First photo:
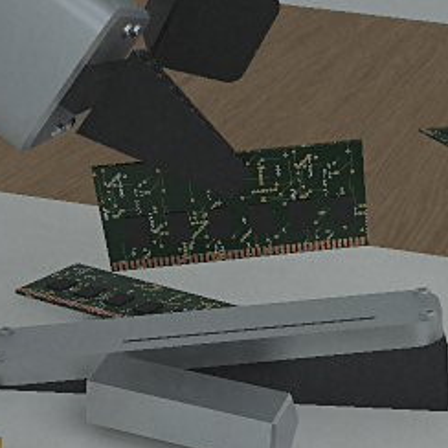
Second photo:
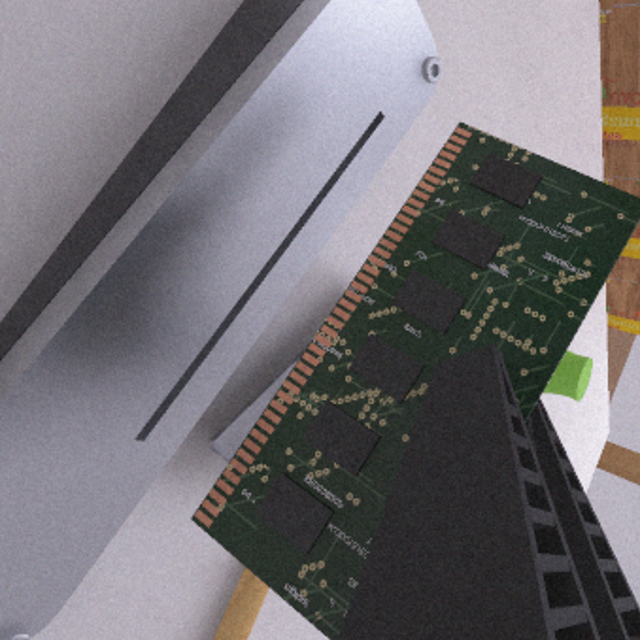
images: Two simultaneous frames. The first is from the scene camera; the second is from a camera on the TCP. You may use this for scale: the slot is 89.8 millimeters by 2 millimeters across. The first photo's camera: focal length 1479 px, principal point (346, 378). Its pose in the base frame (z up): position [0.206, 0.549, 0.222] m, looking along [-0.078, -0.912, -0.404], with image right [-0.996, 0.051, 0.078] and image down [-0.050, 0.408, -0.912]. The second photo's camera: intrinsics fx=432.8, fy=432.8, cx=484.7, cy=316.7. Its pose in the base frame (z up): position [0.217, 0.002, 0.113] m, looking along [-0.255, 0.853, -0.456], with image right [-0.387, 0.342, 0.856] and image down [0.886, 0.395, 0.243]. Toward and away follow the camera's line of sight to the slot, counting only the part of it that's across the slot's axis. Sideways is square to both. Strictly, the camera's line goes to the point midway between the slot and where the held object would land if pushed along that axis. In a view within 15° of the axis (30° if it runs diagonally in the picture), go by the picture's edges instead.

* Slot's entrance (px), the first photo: (249, 329)
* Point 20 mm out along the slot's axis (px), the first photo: (242, 276)
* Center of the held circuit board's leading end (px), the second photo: (338, 303)
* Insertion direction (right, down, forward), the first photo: [0.08, 0.91, 0.41]
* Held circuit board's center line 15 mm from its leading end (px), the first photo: (235, 221)
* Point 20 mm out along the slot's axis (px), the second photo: (324, 295)
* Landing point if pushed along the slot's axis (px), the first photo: (248, 327)

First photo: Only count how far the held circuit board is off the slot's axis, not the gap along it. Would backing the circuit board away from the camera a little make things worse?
Yes

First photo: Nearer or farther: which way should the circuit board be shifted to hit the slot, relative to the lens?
Nearer

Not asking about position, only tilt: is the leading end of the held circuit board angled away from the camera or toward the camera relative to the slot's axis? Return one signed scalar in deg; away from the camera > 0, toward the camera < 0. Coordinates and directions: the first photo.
15
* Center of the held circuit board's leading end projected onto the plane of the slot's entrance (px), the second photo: (264, 260)
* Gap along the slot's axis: 26.4 mm
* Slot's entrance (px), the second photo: (270, 263)

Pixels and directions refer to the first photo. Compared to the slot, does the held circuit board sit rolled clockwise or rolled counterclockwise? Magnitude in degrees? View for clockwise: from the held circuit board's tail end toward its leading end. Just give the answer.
Counterclockwise, 1°
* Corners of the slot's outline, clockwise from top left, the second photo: (376, 116), (380, 122), (149, 433), (140, 432)
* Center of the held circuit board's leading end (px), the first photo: (240, 257)
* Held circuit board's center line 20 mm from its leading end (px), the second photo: (423, 354)

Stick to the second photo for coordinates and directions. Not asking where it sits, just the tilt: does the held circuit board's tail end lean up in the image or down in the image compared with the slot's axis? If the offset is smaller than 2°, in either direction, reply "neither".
neither

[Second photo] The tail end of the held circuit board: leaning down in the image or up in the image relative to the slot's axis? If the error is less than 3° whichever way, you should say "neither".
neither
